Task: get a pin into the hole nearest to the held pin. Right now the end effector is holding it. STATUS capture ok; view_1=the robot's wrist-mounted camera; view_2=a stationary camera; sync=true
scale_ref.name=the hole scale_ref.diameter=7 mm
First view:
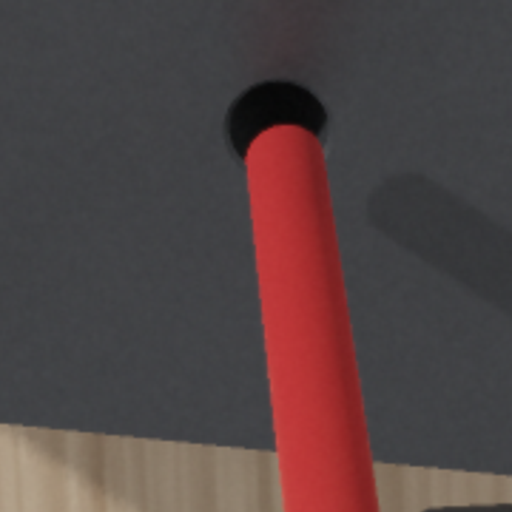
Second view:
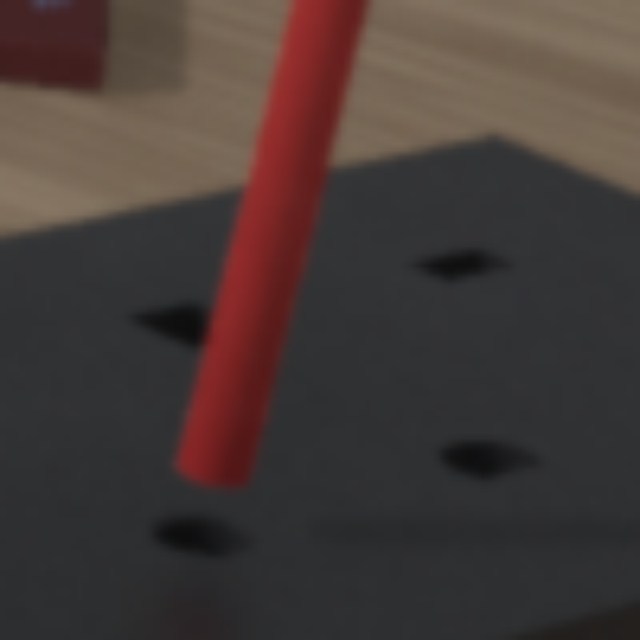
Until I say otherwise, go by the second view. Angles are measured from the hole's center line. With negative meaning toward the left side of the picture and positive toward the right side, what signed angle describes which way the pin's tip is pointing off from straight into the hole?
-6.9°
